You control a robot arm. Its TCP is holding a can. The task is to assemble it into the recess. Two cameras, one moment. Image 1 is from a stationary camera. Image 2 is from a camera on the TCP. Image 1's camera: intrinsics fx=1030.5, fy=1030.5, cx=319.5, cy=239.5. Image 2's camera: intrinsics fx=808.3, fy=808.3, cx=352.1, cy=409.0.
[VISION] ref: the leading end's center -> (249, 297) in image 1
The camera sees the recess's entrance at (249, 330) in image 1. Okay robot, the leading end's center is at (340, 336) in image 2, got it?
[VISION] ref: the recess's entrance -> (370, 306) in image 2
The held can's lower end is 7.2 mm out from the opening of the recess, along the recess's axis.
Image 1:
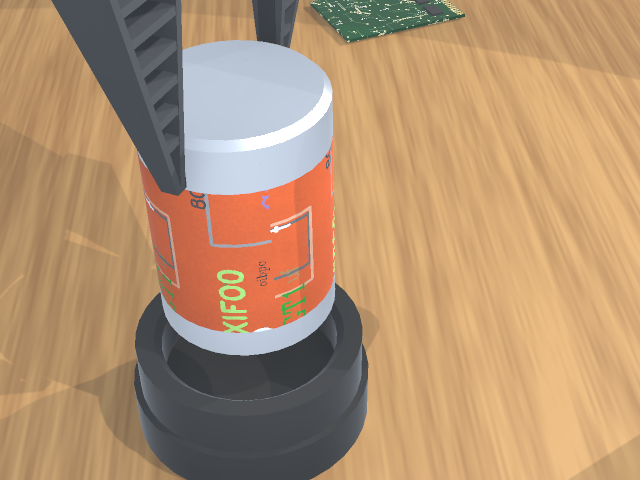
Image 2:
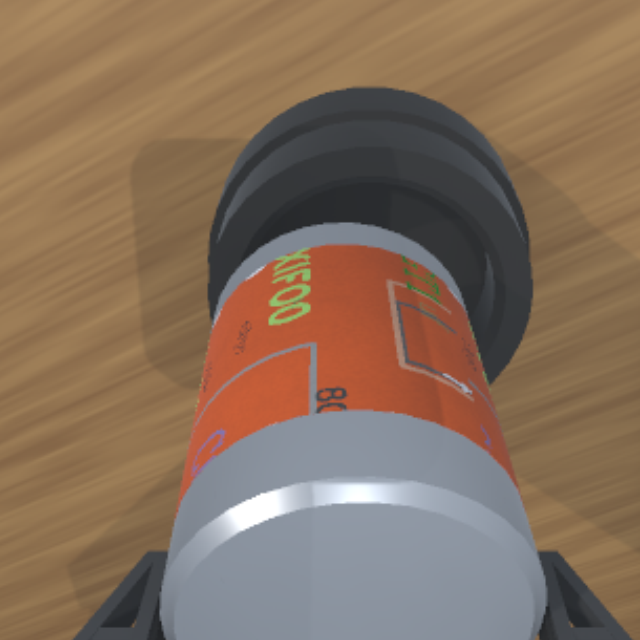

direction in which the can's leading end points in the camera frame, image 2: [-0.04, -0.60, 0.80]
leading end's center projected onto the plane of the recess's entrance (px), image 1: (250, 315)
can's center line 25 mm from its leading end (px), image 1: (243, 231)
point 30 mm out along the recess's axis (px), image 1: (243, 249)

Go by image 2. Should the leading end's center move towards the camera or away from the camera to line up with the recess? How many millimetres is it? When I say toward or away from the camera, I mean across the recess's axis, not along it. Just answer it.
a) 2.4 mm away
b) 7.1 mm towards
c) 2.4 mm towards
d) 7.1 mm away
c

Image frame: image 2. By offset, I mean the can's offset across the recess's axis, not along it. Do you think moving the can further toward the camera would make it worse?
No

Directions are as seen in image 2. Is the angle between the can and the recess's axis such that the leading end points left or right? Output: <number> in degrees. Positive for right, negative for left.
-2
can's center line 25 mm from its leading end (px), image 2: (344, 413)
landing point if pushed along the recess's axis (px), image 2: (341, 317)

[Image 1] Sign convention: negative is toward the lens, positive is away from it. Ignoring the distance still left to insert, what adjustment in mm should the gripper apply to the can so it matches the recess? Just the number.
-6.3

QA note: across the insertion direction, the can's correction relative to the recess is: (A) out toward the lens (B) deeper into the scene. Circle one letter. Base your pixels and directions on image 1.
A
